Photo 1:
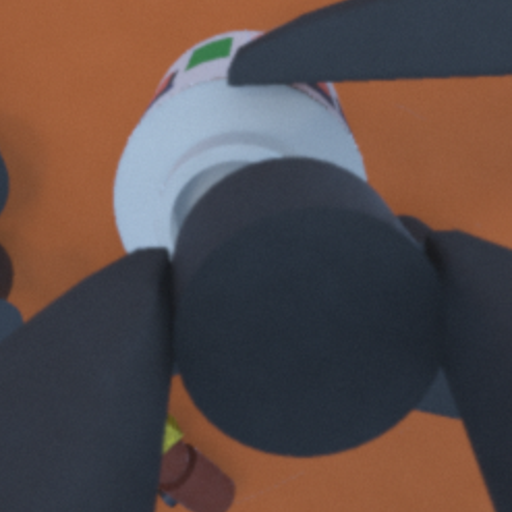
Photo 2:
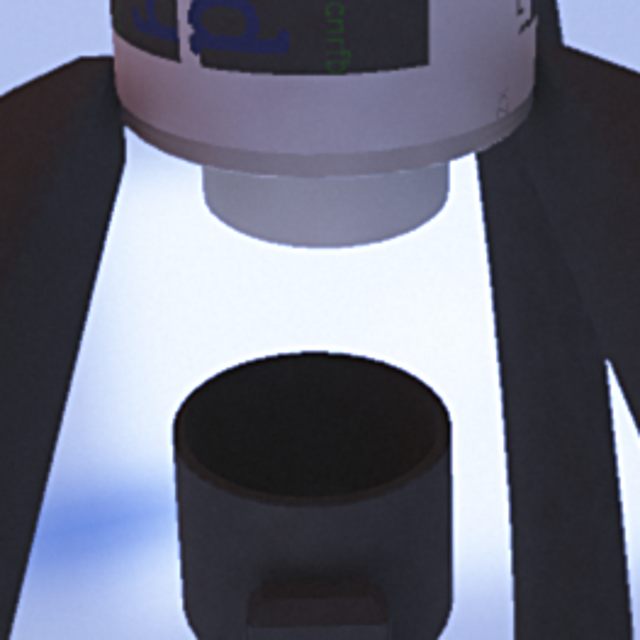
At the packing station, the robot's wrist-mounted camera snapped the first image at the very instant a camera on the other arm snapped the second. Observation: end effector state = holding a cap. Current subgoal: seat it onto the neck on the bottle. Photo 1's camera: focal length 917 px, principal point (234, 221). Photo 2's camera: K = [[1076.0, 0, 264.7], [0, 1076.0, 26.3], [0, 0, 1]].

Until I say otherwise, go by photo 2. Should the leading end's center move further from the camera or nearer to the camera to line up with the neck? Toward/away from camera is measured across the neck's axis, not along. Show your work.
Photo 2: leading end at (310, 417), neck at (325, 191)
Photo 1: leading end at (287, 268), neck at (239, 227)
Let g be the gap along the axis, d the offset away from photo 2's camera, and s the offset to the right in photo 2
s ≈ -3.0 mm
In photo 2 it looks 32.9 mm out along the axis: 0.9 g - 0.44 d = 32.9
In photo 1 it looks 9.0 mm across the axis (right is positive): -0.99 d + 0.15 s = 9.0
Solving: g = 31.9 mm, d = -9.5 mm
Answer: further
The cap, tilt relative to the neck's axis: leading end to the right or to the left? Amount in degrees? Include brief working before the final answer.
Leading end at (310, 417)
20 mm back along its center line: (315, 538)
If it were straight, that would be at (314, 529)
The difference has a component of 0.8 px to the right
At about 6.6 px/mm, that's 0.8 / 6.6 = 0.1 mm
Its rear end leans asin(0.1 / 20) = 0° that way
Answer: 0 deg
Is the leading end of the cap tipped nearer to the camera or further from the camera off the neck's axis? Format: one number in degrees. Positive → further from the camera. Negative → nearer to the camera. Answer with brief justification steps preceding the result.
Leading end at (310, 417)
20 mm back along its center line: (315, 538)
If it were straight, that would be at (314, 529)
The difference has a component of 10.4 px nearer to the camera
At about 4.93 px/mm, that's 10.4 / 4.93 = 2.1 mm
Its rear end leans asin(2.1 / 20) = 6° that way, so its leading end points further from the camera
Answer: 6
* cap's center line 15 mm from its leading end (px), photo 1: (300, 303)
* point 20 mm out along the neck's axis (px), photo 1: (236, 263)
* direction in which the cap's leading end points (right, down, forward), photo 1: [-0.08, -0.33, 0.94]
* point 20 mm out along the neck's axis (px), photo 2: (328, 310)
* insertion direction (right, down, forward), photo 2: [-0.04, -0.95, -0.30]
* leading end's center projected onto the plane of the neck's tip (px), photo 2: (305, 222)
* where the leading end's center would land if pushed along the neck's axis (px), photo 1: (283, 211)
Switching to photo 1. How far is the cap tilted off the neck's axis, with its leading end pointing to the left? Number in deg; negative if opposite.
6
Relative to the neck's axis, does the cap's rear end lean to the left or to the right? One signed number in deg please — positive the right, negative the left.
6
